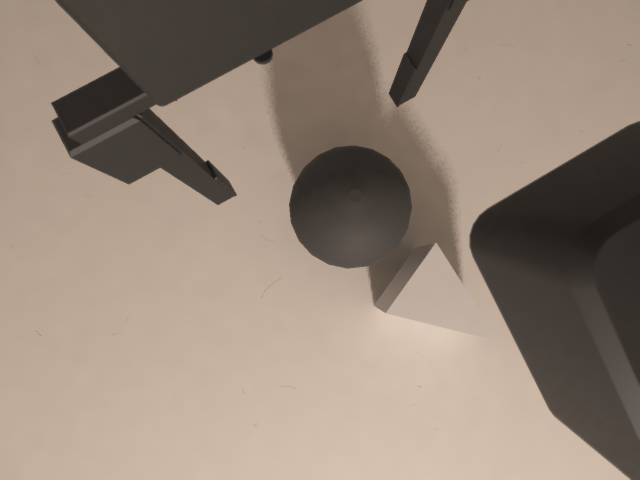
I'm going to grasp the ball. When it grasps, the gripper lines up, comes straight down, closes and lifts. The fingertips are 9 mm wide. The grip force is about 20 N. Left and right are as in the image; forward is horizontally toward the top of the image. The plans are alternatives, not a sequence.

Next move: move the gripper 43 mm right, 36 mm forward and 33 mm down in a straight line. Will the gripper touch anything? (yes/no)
no

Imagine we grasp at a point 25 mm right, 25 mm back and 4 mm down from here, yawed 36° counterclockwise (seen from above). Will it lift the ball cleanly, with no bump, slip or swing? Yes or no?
Yes

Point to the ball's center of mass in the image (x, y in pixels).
[349, 207]
